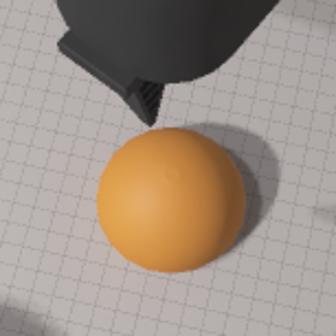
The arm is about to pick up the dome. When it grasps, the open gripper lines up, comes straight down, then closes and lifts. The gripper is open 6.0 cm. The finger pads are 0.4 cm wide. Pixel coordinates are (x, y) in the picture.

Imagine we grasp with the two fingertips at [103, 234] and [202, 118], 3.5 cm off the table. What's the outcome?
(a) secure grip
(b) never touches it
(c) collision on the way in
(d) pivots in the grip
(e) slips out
b
